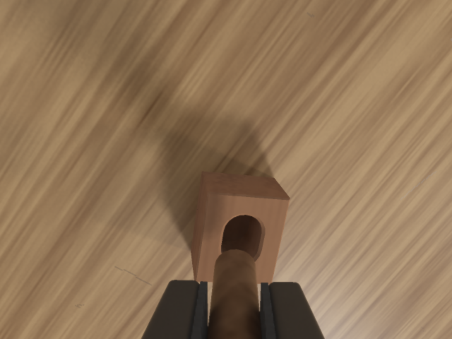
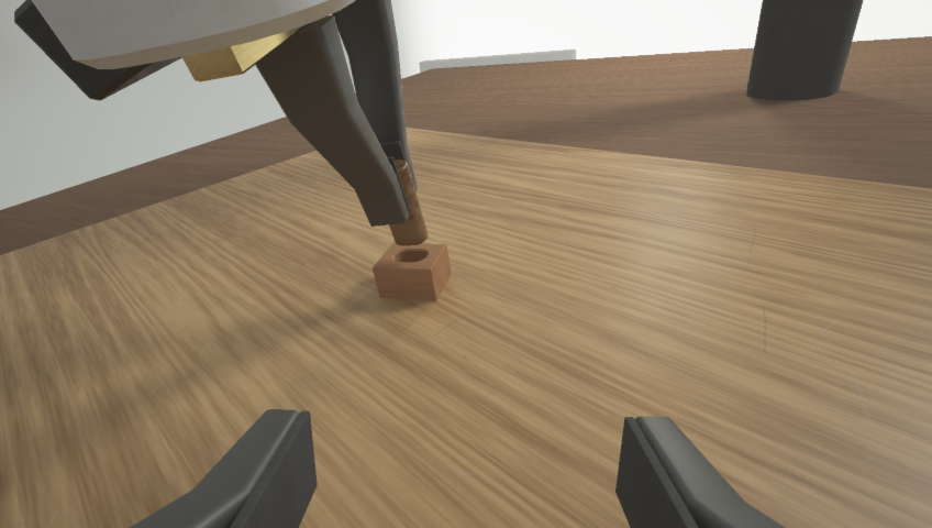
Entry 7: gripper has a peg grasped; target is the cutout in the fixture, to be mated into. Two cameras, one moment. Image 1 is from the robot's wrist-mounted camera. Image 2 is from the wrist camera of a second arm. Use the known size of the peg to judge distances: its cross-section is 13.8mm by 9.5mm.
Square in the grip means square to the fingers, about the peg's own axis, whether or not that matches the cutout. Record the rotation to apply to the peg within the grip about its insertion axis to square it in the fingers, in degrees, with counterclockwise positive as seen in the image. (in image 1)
+5°
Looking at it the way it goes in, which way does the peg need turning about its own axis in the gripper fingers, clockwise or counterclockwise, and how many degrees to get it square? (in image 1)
5° counterclockwise
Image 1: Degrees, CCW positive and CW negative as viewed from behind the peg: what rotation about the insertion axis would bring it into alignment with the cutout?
-3°
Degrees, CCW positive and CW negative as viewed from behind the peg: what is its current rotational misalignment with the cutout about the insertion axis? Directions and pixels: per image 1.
3°
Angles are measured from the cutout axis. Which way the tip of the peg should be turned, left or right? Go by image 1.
It should be turned to the left.
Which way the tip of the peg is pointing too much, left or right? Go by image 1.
It points too much to the right.
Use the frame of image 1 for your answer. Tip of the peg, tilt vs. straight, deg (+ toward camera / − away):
-5°
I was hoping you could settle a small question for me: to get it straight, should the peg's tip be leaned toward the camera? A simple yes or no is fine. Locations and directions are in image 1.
Yes
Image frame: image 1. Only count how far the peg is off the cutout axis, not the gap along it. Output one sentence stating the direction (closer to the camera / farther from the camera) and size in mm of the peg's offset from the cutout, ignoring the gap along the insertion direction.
The peg is 2.0 mm farther from the camera.
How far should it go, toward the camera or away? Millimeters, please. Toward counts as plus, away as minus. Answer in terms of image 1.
+2.0 mm
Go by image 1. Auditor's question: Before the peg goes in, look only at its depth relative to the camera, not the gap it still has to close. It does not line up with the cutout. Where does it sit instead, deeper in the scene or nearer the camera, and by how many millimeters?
Deeper in the scene, 2.0 mm
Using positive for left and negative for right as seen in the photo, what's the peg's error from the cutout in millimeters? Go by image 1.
+4.3 mm
